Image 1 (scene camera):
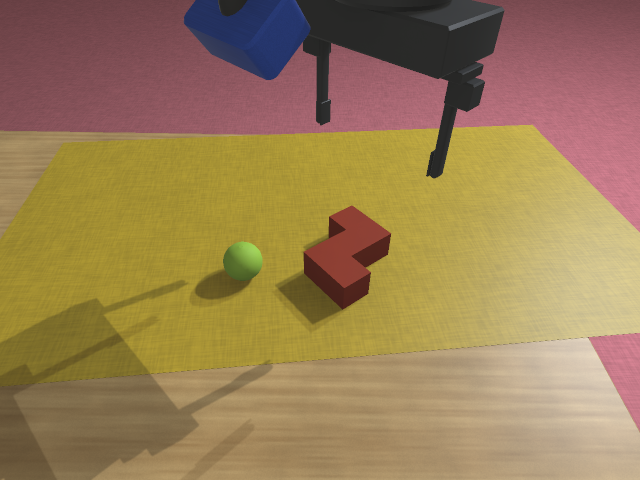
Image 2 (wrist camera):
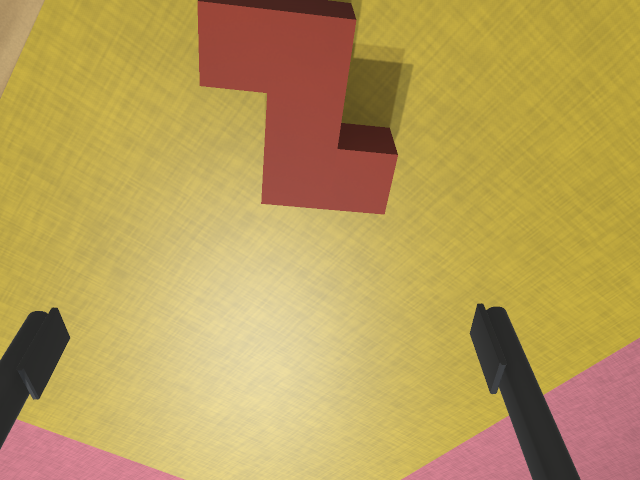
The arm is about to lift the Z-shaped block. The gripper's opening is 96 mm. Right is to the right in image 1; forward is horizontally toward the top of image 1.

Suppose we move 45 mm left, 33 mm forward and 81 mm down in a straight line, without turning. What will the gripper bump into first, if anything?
Nothing
